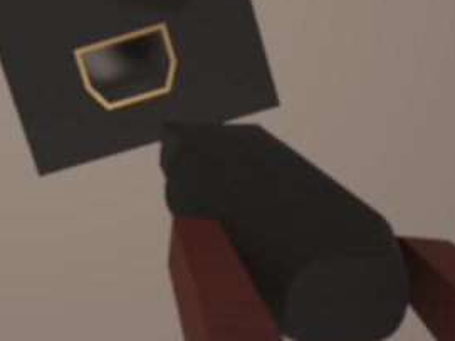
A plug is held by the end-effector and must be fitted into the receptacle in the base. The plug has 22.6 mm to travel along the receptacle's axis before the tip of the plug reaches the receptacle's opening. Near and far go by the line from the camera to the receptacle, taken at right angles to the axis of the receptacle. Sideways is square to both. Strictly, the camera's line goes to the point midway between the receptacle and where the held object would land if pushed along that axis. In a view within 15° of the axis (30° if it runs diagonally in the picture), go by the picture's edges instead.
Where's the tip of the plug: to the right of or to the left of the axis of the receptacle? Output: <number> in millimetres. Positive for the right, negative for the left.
4.8
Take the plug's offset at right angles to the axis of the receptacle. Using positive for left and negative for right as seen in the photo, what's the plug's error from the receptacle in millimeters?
-4.8 mm
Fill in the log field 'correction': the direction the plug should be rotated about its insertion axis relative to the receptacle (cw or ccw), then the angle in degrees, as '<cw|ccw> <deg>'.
ccw 21
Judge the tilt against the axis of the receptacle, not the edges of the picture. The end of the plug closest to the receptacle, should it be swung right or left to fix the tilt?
It should be swung right.
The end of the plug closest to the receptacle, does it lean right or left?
It leans left.
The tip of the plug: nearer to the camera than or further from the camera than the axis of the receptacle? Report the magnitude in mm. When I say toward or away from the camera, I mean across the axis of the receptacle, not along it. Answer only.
Further, 12.3 mm
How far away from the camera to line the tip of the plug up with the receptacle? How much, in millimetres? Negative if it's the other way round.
-12.3
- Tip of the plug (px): [206, 156]
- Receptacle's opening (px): [128, 68]
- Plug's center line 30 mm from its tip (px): [314, 267]
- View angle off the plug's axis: 35°
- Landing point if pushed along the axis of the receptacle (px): [174, 105]
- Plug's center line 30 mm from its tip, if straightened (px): [281, 276]
